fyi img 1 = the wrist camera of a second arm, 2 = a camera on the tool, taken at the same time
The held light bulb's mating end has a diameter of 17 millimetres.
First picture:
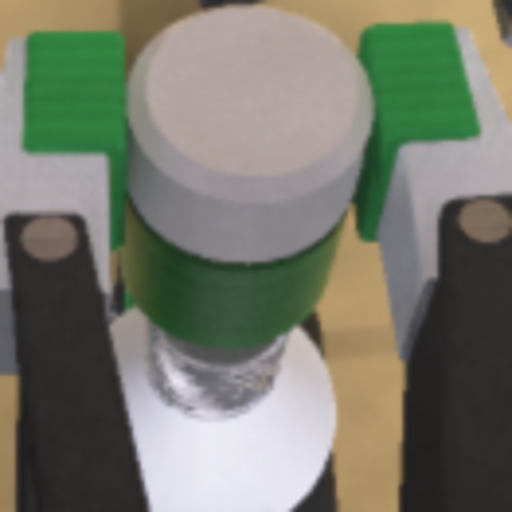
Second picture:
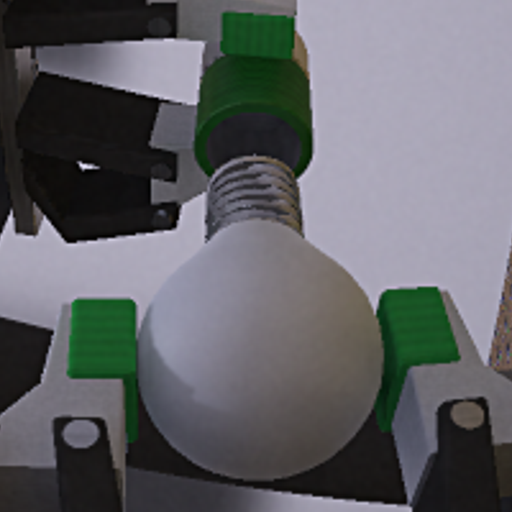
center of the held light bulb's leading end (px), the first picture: [221, 306]
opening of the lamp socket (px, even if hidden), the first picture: [225, 258]
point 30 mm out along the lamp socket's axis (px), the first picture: [206, 369]
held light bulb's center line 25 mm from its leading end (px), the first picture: [207, 382]
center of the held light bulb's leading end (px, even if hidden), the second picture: [252, 188]
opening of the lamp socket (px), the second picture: [253, 150]
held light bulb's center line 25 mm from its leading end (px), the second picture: [257, 292]
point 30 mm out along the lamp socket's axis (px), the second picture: [250, 264]
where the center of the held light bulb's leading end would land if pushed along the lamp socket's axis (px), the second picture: [253, 147]
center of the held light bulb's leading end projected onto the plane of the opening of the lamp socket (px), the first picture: [230, 258]

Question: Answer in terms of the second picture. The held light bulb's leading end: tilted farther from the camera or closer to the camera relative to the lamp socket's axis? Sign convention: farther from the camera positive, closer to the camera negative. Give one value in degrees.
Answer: 0

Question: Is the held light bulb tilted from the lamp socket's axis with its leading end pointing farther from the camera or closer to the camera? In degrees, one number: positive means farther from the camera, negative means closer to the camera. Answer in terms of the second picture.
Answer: 0

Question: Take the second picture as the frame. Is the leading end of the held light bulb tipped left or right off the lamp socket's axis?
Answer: left

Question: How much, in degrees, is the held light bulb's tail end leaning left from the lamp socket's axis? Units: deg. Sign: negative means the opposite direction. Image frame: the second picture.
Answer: -3

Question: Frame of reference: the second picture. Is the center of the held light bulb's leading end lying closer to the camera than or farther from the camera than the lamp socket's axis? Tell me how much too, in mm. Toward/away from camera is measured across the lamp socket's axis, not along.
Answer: 0.5 mm closer
